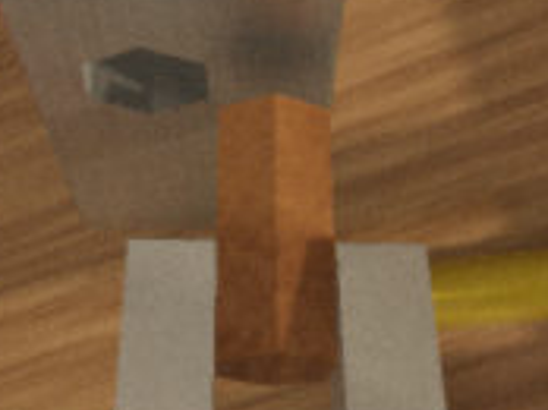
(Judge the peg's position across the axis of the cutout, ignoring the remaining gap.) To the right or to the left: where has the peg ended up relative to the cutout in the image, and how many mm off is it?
To the right, 14.9 mm
